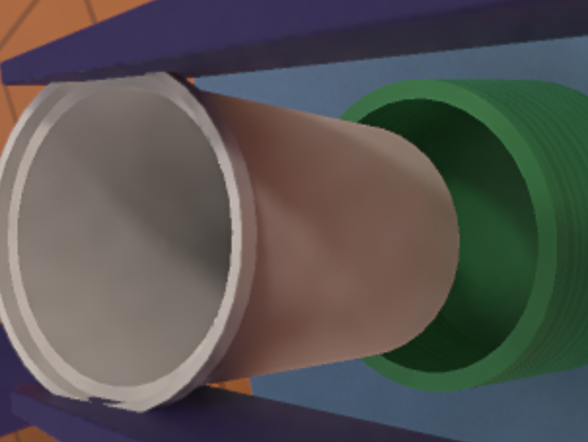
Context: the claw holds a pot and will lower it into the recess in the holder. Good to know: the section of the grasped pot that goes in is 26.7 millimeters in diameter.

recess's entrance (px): (415, 235)
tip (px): (350, 239)
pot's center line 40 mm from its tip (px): (104, 235)
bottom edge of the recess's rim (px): (432, 372)
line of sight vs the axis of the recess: 41°
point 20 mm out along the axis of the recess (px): (284, 246)
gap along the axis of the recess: 5.4 mm
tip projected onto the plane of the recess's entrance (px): (383, 237)
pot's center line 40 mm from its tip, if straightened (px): (59, 265)
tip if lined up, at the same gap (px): (381, 238)

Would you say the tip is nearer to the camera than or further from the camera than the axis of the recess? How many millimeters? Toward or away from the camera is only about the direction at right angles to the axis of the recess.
further, 4.7 mm

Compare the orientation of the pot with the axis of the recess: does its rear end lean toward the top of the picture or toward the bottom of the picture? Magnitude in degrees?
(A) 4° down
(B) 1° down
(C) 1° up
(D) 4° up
D

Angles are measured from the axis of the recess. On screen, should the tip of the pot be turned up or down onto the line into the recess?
up

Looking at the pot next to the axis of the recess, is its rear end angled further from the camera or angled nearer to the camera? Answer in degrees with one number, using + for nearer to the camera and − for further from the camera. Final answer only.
10

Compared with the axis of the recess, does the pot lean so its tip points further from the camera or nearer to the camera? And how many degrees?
further, 10°
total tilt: 11°
